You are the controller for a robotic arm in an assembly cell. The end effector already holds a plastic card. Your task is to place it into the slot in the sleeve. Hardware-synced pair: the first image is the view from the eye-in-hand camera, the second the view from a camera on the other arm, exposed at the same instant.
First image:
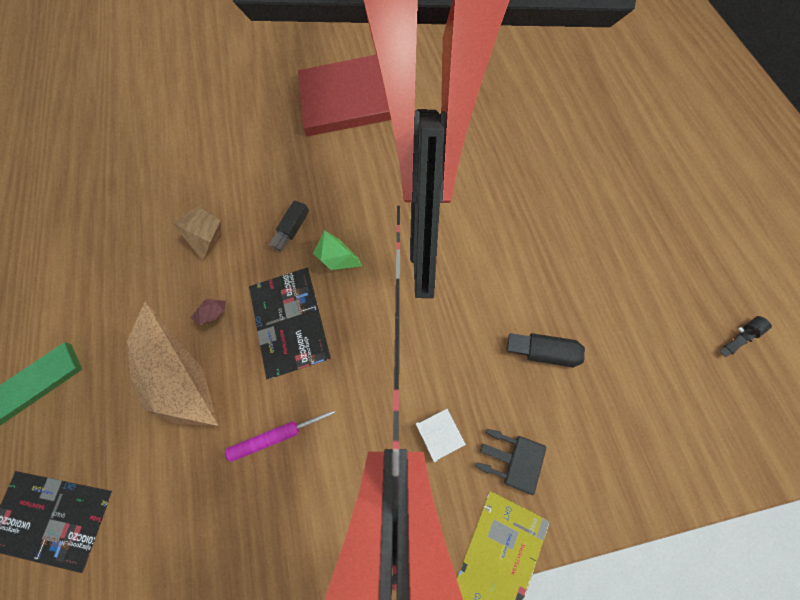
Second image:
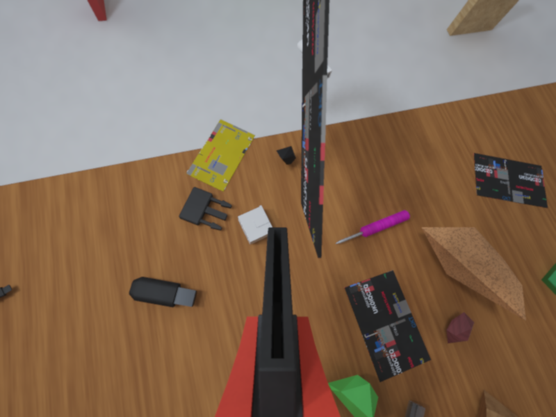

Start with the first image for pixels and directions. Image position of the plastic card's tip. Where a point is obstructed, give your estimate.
(397, 277)

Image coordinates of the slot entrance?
(428, 222)

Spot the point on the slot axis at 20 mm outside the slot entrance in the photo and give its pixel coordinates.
(431, 243)

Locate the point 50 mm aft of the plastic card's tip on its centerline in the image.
(396, 386)

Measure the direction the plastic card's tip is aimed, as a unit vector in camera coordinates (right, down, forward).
[0.00, -0.60, 0.80]

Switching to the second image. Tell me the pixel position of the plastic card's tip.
(308, 223)

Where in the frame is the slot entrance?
(277, 274)

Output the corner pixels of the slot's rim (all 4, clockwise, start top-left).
(274, 229), (281, 229), (284, 358), (270, 358)

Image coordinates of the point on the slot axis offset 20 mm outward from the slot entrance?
(277, 209)

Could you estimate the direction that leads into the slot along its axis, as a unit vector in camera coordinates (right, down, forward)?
[0.00, 0.92, 0.39]

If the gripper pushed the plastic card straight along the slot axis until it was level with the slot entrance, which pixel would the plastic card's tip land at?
(307, 243)

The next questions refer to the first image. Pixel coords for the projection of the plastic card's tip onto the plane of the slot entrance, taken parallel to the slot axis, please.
(398, 268)

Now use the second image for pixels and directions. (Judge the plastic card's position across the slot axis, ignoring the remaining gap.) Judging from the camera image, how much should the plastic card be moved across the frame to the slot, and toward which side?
9.0 mm toward the left

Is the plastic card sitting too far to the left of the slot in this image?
No

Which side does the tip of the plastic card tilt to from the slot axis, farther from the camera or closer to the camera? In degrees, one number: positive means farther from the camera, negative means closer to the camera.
-7.5

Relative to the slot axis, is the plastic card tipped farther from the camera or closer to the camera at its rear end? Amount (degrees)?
farther, 7.5°

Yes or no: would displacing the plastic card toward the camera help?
Yes

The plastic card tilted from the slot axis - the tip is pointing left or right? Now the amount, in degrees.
right, 1.2°

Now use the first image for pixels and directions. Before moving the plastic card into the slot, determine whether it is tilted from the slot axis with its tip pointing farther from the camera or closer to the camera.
closer

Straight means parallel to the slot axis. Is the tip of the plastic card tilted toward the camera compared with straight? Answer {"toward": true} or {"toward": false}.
{"toward": true}
